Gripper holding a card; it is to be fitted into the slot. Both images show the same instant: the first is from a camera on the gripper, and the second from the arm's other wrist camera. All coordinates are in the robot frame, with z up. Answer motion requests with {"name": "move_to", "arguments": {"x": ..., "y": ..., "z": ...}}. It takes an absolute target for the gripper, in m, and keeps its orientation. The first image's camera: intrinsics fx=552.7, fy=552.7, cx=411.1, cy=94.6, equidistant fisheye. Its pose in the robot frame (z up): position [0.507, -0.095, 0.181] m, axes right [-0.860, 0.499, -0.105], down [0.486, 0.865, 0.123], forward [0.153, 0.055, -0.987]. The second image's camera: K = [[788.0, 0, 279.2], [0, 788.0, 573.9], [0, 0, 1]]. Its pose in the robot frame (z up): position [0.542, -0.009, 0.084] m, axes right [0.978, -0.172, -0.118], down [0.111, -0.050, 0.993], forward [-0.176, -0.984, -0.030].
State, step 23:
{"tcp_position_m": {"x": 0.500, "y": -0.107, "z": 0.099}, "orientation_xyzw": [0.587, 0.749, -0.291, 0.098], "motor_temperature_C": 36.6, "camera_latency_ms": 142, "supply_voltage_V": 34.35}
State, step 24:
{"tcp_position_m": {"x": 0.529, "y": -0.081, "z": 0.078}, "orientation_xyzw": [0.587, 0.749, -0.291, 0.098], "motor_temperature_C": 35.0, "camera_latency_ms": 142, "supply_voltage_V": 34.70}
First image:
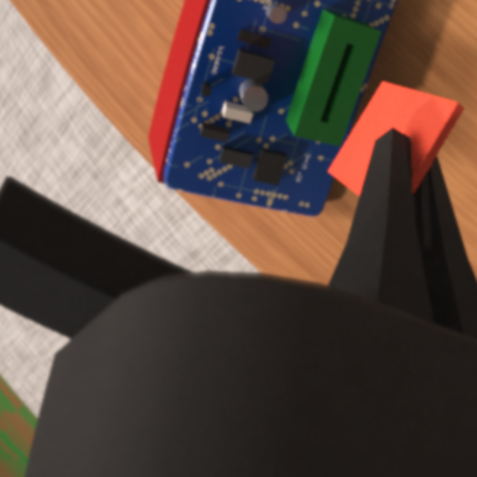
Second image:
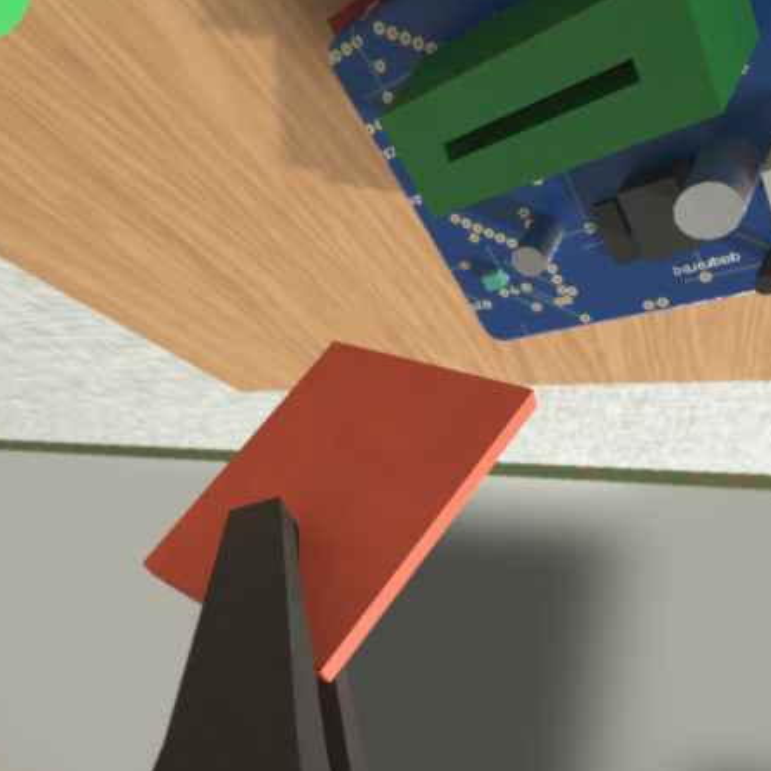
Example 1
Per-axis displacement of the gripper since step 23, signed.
{"x": 0.029, "y": 0.026, "z": -0.021}
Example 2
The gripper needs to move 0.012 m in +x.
{"name": "move_to", "arguments": {"x": 0.541, "y": -0.081, "z": 0.078}}
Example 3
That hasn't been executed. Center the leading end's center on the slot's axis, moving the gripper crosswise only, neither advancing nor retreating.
{"name": "move_to", "arguments": {"x": 0.525, "y": -0.079, "z": 0.076}}
